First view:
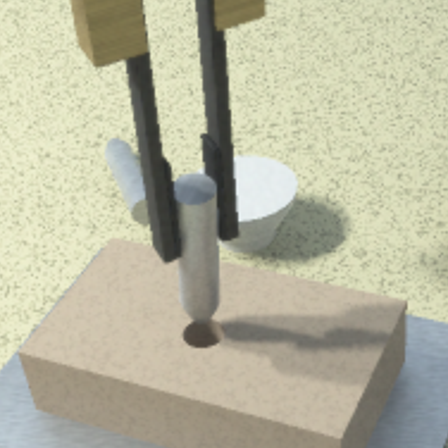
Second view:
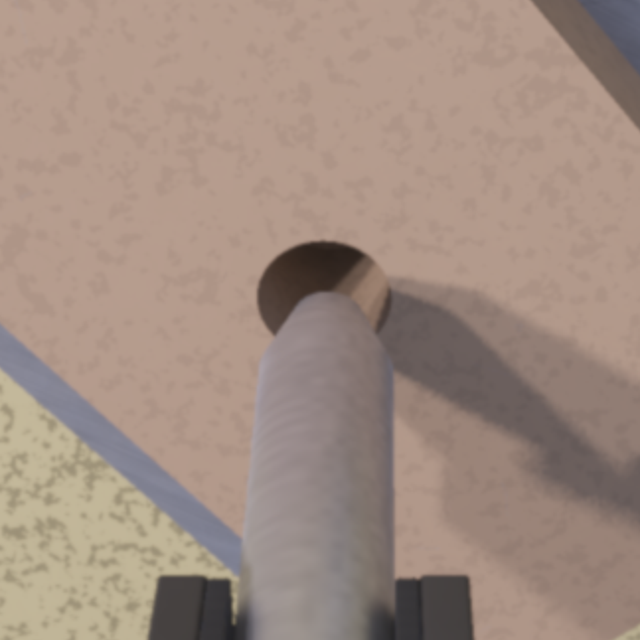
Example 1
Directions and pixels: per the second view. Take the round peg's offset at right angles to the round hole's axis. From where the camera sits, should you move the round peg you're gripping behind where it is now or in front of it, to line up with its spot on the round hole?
Behind

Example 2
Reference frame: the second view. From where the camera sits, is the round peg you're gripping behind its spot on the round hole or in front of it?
In front

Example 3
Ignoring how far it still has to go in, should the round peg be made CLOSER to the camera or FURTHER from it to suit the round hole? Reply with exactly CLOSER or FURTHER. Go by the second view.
FURTHER

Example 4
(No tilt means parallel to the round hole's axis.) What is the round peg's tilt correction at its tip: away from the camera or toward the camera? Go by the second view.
The tip needs 10.6° away from the camera.

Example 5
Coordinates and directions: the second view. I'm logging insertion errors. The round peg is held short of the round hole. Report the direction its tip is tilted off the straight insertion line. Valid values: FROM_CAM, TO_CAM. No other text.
TO_CAM

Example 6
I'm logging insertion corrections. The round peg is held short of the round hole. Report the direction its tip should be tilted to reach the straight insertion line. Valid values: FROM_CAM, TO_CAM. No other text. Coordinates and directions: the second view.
FROM_CAM
